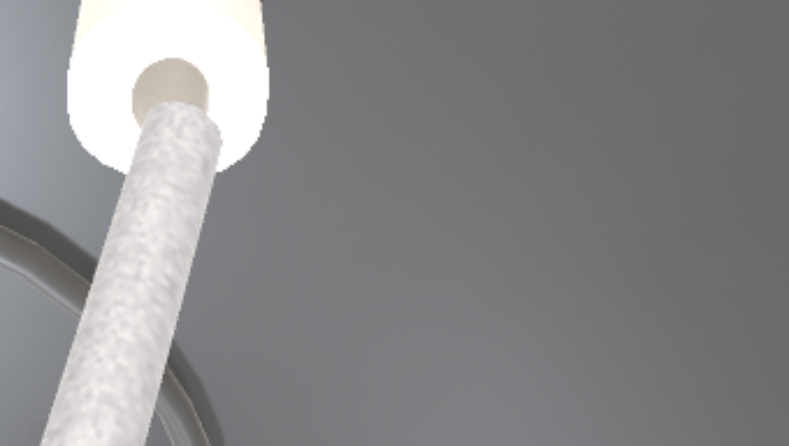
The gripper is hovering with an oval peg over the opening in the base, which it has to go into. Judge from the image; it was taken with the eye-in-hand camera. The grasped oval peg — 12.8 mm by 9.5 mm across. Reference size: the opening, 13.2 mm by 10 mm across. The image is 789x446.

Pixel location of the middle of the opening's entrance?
(170, 103)
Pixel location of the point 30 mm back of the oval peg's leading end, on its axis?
(118, 355)
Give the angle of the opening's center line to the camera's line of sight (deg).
34 degrees
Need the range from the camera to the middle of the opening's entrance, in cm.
13.4 cm
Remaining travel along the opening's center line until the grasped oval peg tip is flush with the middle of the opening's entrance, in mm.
7.8 mm
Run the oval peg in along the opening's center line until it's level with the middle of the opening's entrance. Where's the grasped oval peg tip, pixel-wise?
(184, 94)
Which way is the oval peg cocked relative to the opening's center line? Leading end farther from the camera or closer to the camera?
closer
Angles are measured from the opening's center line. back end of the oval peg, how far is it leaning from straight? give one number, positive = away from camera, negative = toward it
+18°
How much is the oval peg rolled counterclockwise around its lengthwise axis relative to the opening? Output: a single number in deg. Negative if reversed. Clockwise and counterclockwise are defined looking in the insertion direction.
4
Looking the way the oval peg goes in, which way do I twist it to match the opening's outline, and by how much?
Clockwise, 4°
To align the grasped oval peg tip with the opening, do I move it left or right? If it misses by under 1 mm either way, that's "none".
left
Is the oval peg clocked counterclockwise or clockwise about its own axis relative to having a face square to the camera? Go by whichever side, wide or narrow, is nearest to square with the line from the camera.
counterclockwise
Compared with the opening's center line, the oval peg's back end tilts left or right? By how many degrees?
left, 12 degrees
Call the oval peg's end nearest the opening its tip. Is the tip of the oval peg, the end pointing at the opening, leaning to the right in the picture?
Yes
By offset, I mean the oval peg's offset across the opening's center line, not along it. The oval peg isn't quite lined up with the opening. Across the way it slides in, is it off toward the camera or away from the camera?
toward
